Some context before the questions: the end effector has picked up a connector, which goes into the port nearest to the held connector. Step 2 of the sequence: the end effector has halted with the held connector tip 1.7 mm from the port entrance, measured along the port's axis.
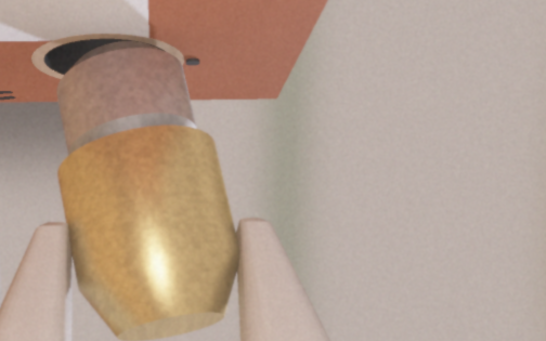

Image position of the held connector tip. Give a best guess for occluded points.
(116, 66)
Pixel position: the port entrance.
(108, 61)
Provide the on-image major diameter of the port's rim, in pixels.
128 px
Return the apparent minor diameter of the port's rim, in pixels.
43 px
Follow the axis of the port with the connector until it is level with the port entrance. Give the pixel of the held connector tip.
(116, 53)
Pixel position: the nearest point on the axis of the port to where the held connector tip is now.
(108, 73)
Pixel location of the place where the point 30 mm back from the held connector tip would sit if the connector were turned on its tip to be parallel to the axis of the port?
(118, 290)
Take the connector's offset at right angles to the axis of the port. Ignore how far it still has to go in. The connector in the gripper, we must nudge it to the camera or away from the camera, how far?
Away from the camera, 3 mm.
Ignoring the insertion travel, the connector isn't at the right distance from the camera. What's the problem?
It's too close to the camera.
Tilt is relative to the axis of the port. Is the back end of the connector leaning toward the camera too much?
Yes
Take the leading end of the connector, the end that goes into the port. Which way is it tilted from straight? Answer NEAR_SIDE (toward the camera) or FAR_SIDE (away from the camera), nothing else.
FAR_SIDE
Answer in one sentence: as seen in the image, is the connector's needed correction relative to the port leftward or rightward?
Its needed correction is leftward.
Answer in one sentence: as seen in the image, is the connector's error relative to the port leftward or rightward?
Its error is rightward.
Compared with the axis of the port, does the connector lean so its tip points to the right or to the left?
Left
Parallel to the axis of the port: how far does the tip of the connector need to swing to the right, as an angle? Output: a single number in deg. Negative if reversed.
10.2
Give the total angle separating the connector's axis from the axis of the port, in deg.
15.1°
